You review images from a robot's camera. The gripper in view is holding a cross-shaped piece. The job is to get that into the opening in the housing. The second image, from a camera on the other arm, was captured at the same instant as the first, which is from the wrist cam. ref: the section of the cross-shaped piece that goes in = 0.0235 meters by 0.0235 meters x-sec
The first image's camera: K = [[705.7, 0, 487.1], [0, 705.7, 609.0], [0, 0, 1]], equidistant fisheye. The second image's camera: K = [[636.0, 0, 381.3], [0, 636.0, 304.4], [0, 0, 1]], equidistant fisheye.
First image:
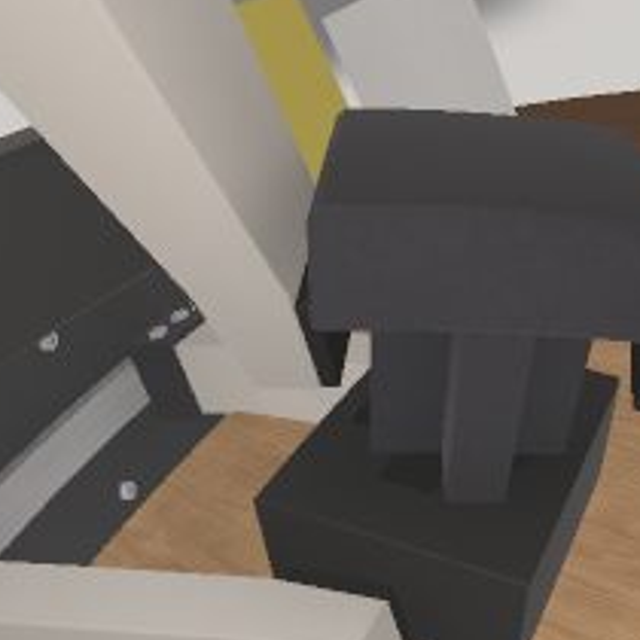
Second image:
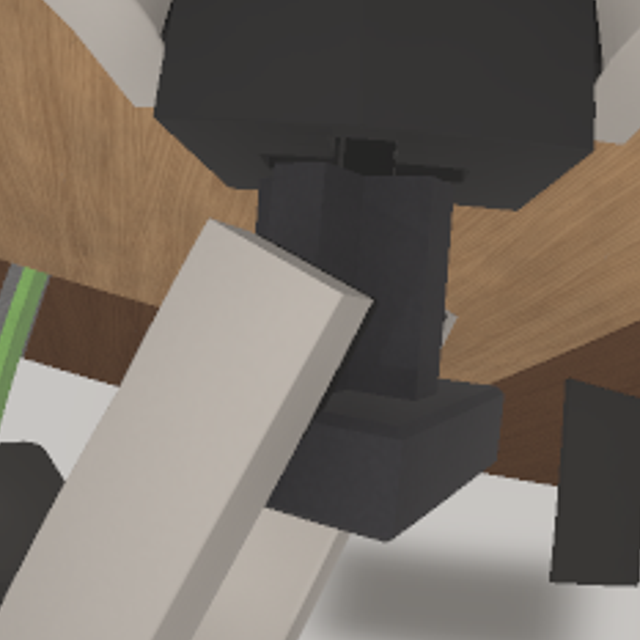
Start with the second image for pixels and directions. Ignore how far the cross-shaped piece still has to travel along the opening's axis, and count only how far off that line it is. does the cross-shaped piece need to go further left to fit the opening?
no

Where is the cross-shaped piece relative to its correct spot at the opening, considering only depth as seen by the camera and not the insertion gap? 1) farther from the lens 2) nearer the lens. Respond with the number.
1

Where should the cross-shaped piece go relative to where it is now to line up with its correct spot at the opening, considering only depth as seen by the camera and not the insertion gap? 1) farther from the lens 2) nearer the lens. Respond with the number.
2

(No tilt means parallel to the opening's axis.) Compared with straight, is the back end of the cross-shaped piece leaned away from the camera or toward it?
Away from the camera
